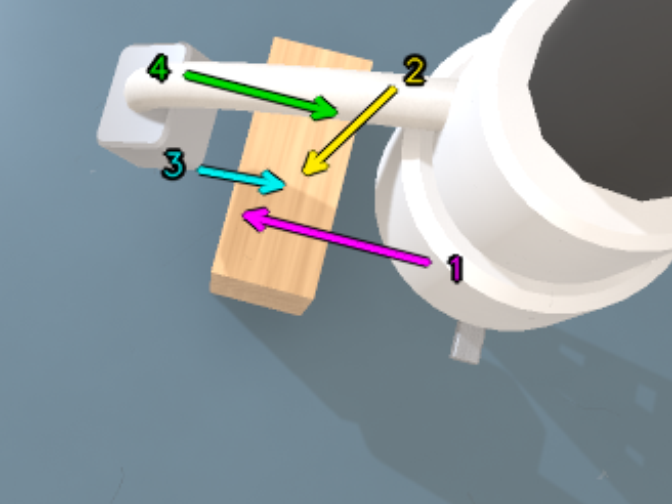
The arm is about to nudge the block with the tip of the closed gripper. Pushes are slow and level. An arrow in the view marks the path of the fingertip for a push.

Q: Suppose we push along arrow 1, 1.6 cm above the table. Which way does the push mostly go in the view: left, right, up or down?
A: left

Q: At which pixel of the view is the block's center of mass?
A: [287, 181]

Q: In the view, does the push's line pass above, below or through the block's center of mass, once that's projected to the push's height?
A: Below it

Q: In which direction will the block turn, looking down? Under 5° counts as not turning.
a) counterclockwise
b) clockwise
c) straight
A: b
